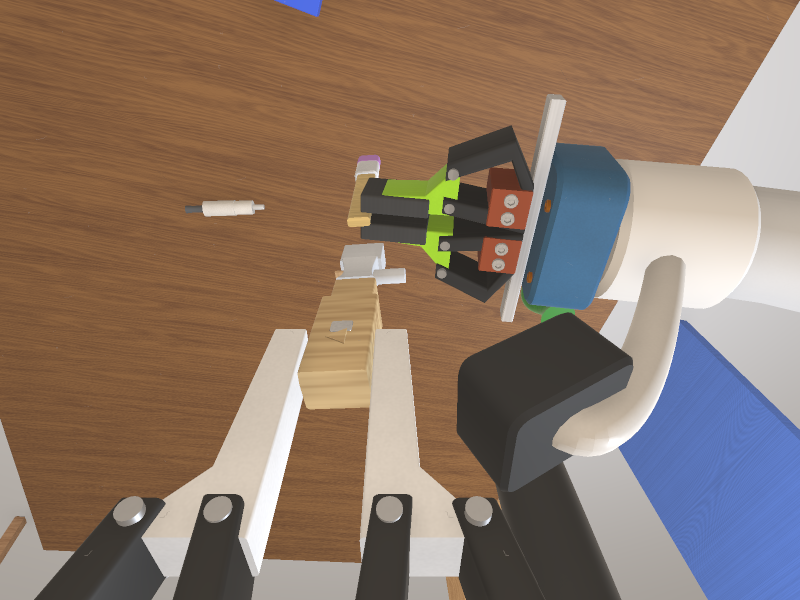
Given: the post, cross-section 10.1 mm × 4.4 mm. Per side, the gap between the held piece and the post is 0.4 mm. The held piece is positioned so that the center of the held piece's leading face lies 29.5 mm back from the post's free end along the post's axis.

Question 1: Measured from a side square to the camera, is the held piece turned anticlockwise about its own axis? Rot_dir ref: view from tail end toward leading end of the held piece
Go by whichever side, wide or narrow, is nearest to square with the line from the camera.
yes
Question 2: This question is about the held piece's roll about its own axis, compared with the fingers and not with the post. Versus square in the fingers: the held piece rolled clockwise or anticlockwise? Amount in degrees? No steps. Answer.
anticlockwise, 5 degrees
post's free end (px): (358, 222)
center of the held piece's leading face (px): (365, 254)
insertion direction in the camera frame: [0.00, -0.57, 0.82]
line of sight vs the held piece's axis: 29 degrees
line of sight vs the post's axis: 25 degrees
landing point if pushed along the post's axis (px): (369, 222)
